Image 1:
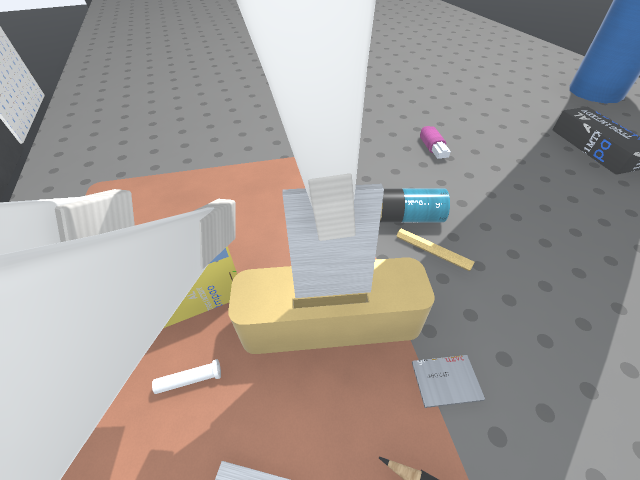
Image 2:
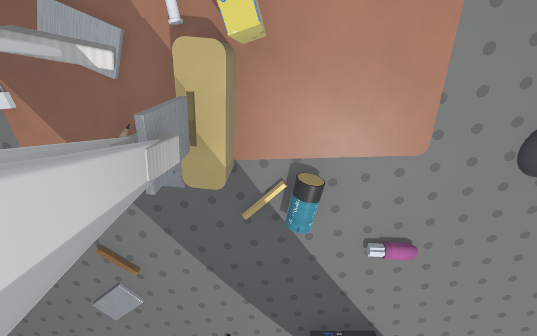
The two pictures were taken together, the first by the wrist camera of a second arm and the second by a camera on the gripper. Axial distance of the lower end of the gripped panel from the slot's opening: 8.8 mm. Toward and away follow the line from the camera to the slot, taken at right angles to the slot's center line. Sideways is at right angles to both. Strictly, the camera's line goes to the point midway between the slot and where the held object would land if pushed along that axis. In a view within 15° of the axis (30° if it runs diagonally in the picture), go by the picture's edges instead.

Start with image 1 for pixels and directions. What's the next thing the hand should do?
Swing the gripped panel's rear end 5.2 degrees to the near side, pivoting on its tip. Shift the gripped panel 1.2 mm left and 0.8 mm to the far side. Then push it straight in.
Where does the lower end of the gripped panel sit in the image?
[333, 292]
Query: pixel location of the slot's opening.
[330, 300]
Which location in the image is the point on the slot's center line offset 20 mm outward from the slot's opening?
[330, 277]
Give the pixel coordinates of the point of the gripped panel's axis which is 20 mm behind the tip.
[333, 264]
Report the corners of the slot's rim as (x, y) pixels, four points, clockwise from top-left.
[293, 299], [366, 293], [368, 301], [293, 307]
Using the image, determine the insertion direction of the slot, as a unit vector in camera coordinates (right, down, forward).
[0.01, 0.67, 0.74]
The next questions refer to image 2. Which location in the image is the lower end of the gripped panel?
[185, 124]
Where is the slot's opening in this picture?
[191, 120]
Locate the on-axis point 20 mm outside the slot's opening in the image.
[180, 127]
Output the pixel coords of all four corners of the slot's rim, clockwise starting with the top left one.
[185, 91], [193, 92], [196, 146], [189, 146]
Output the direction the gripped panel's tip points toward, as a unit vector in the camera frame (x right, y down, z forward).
[-0.03, -0.41, 0.91]
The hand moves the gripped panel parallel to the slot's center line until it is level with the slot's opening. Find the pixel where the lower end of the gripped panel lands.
[190, 121]
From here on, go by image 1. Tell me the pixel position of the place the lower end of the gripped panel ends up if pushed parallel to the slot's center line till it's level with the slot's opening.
[332, 301]
